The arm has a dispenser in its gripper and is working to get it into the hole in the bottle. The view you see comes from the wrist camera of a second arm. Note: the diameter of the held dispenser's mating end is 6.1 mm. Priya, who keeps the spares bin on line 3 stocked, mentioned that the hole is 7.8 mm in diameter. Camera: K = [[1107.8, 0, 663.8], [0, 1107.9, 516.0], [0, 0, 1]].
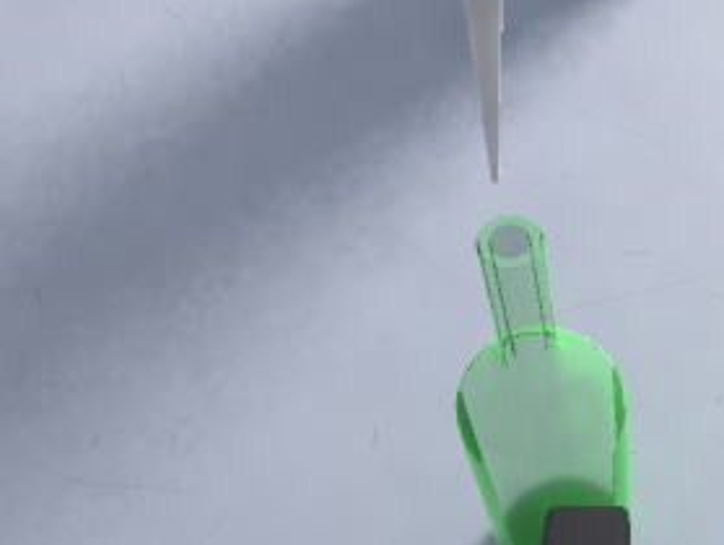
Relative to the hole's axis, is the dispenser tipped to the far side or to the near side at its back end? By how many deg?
10.2° to the far side
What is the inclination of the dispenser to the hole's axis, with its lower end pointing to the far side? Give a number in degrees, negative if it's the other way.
-10.2
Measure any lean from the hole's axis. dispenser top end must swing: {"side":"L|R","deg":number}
{"side":"L","deg":5.8}
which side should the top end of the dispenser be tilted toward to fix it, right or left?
left
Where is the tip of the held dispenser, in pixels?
(495, 180)
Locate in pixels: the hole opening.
(509, 241)
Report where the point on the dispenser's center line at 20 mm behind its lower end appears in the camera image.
(488, 76)
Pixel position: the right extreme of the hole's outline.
(530, 237)
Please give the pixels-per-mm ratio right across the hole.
5.5
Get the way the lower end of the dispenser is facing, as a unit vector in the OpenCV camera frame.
[-0.07, 0.56, 0.82]
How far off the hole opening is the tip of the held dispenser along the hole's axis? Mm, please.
17 mm
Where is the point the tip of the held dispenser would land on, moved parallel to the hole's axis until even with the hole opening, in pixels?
(506, 241)
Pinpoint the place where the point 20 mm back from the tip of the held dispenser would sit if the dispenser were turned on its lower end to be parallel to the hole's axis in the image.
(478, 93)
